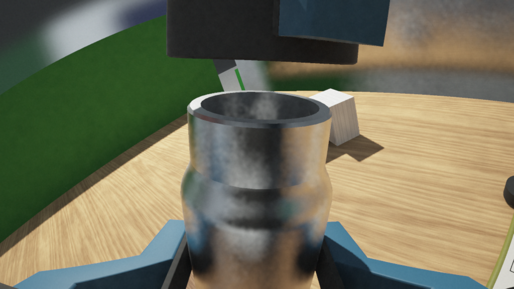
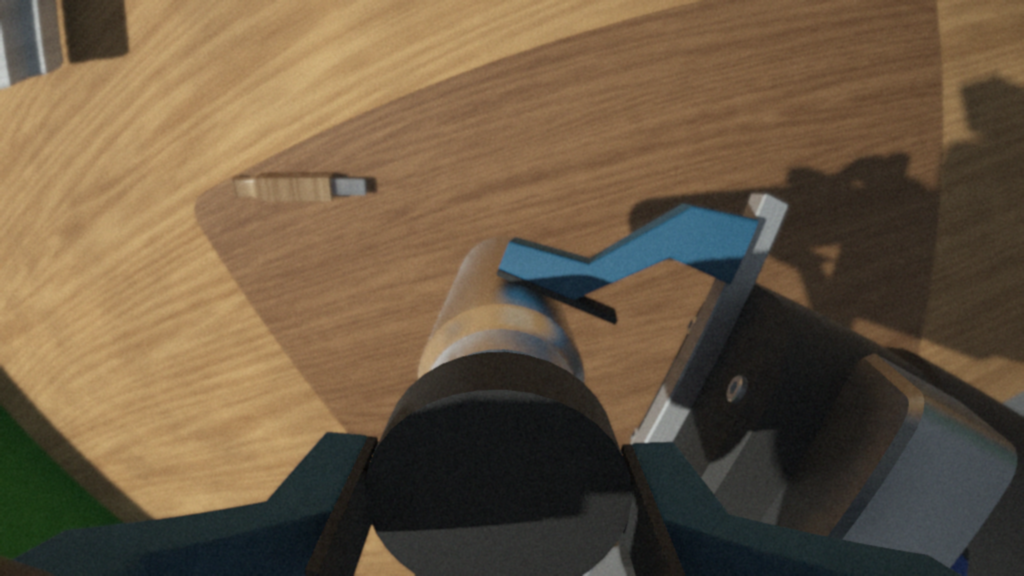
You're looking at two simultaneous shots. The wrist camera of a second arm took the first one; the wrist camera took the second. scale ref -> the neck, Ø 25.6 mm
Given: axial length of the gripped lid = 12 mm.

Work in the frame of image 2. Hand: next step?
It's lined up and straight, so push it straight on.
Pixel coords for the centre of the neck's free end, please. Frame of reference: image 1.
(260, 102)
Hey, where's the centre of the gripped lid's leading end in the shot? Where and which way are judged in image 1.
(262, 55)
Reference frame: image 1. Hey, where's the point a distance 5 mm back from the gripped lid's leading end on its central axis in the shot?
(263, 26)
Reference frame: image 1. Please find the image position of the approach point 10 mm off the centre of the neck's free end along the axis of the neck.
(262, 46)
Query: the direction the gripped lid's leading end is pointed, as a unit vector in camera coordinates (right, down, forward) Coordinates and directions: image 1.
[-0.04, 0.93, 0.37]
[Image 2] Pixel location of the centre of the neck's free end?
(500, 429)
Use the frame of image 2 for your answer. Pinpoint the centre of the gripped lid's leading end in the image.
(499, 458)
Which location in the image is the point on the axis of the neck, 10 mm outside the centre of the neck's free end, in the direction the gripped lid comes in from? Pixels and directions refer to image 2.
(499, 464)
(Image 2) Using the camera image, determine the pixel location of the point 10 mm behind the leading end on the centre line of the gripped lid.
(498, 501)
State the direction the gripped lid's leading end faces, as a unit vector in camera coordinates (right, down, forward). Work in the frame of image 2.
[-0.01, -0.24, 0.97]
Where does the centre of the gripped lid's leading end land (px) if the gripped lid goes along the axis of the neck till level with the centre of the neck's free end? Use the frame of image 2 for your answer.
(500, 429)
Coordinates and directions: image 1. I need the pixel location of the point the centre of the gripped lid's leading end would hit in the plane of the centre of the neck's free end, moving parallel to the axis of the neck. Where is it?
(260, 102)
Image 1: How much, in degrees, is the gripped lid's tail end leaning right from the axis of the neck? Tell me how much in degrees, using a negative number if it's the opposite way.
0
